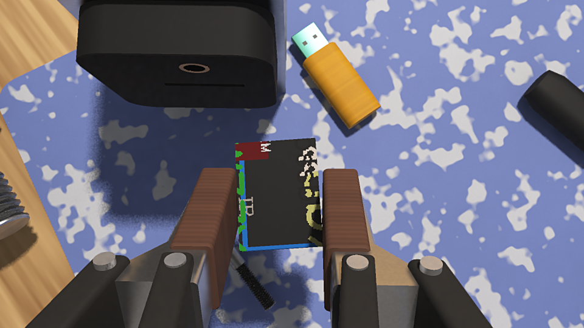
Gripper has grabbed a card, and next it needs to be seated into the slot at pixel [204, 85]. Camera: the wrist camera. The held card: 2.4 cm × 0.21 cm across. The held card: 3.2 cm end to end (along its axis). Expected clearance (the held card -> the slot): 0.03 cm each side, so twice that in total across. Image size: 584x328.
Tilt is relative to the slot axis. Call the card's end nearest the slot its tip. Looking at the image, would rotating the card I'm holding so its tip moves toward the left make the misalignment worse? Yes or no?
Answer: Yes
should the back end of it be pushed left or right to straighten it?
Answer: left
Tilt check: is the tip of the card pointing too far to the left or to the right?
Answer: left
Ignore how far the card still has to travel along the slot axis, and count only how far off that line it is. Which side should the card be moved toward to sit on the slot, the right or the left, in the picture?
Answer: left
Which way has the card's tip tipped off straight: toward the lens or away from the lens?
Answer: Away from the lens, by 5°.
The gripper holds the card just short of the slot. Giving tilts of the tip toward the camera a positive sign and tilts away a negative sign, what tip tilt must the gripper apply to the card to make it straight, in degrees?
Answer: +5°
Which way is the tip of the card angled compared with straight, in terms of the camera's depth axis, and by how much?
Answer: Away from the camera, 5°
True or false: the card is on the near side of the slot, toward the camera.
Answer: True
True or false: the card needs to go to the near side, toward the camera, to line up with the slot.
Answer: False
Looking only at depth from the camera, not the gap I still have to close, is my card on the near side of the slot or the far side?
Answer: It's on the near side.
